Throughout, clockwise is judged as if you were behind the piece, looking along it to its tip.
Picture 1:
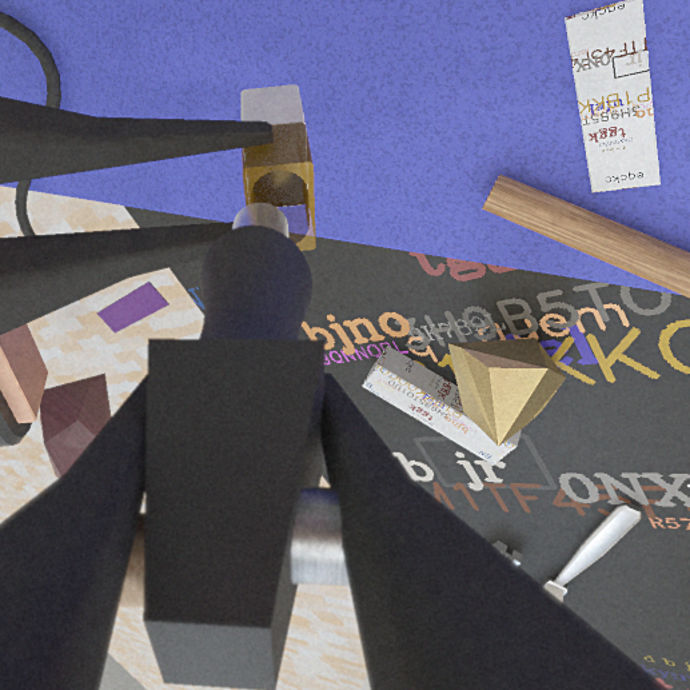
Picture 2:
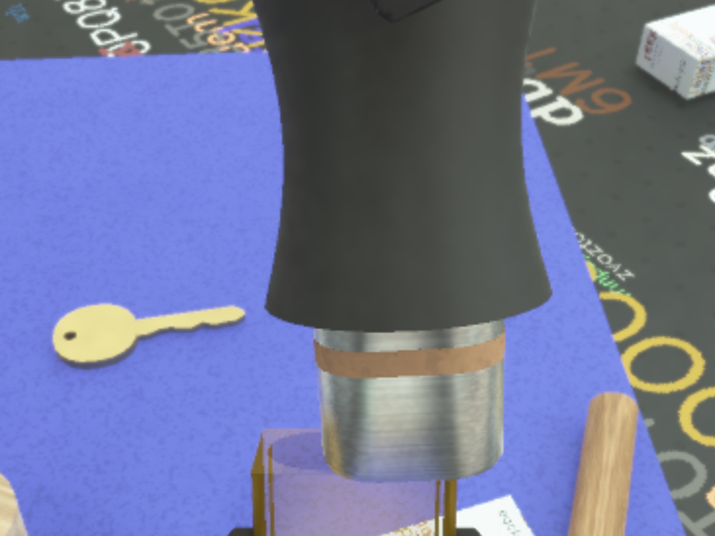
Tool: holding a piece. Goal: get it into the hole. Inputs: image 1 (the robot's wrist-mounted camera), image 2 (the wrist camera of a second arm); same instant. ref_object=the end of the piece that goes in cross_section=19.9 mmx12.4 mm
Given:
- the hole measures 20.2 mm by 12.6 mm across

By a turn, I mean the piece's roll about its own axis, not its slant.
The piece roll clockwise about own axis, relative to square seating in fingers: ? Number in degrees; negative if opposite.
-5
